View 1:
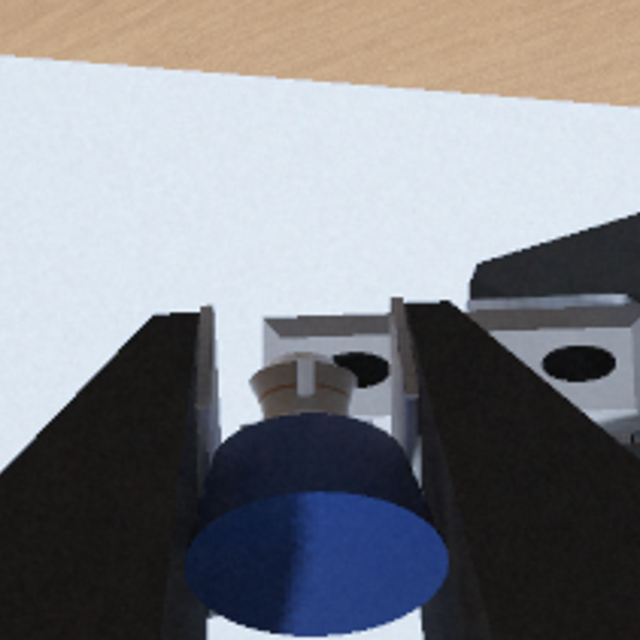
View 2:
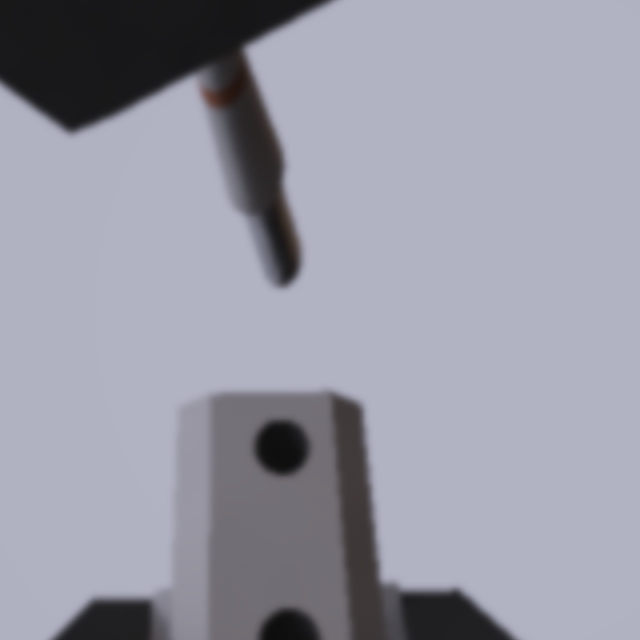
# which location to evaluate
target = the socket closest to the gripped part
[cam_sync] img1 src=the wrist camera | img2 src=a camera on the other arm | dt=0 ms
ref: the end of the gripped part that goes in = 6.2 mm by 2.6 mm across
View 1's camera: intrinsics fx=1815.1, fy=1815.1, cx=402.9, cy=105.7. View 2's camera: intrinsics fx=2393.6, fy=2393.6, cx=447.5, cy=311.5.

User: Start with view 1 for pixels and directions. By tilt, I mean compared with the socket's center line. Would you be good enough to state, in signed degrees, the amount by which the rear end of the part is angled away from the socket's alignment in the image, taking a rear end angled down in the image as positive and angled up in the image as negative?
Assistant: +14°

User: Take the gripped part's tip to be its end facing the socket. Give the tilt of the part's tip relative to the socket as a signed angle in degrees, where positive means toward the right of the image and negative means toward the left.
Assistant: -10°

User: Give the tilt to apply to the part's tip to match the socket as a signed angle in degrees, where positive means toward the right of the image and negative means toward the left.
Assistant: +10°

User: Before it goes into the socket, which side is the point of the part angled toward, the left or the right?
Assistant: It's angled toward the left.

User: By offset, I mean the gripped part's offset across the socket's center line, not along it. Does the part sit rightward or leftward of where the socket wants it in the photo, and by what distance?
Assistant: Leftward, 3 mm

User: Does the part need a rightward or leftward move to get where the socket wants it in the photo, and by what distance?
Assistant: Rightward, 3 mm
